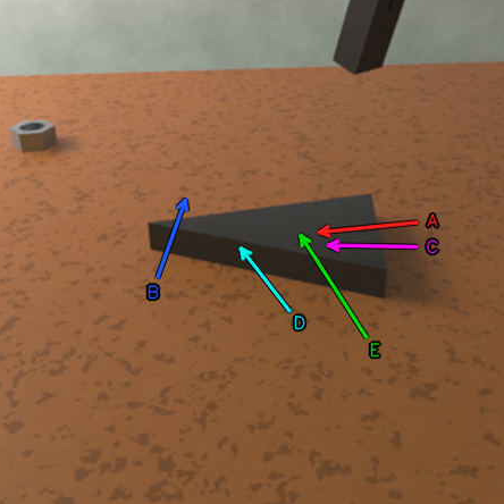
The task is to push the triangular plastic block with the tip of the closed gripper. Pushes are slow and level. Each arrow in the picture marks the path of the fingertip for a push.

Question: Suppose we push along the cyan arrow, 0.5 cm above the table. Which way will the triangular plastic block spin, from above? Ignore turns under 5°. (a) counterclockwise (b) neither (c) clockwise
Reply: c
